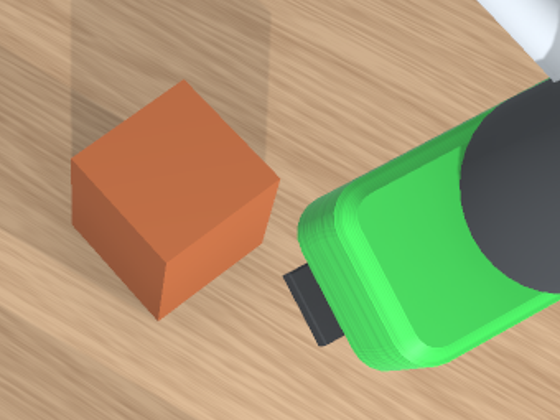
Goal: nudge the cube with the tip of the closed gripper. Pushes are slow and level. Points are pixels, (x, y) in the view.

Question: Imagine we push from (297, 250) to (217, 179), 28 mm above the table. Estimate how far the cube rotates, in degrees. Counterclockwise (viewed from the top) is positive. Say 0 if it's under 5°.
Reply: 28
